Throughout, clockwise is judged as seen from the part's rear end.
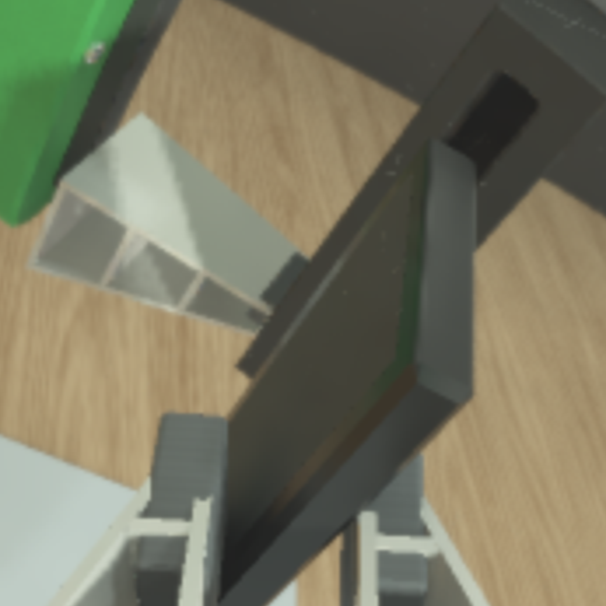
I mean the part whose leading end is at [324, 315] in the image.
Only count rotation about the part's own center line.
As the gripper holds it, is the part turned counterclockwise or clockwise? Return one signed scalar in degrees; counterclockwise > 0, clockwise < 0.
-24.8
